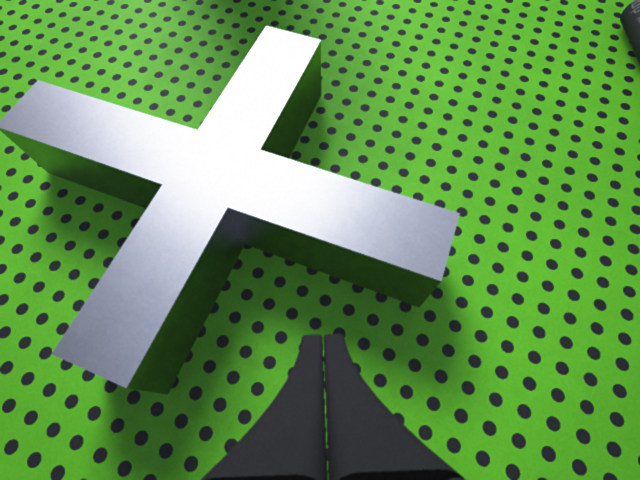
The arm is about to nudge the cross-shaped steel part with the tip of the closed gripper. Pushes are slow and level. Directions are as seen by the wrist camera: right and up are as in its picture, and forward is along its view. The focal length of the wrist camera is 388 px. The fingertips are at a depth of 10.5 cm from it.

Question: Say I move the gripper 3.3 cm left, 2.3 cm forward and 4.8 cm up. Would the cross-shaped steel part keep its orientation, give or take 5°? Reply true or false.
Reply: true

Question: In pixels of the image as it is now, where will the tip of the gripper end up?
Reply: [223, 189]

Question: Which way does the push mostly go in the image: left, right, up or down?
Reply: up

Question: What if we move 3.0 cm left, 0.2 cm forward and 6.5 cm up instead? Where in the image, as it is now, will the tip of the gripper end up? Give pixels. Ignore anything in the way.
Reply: [214, 119]

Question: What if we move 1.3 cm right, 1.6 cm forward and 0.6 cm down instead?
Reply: [365, 360]
